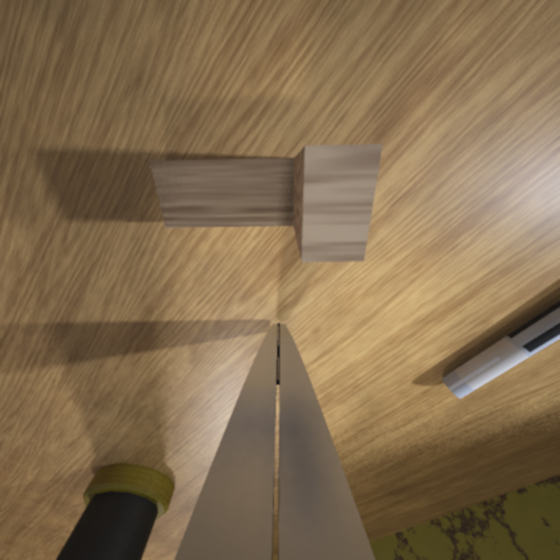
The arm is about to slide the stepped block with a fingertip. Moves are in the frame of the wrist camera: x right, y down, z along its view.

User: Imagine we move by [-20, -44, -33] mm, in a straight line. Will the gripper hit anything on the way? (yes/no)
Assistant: no

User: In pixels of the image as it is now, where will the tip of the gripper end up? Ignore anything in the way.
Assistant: [240, 260]
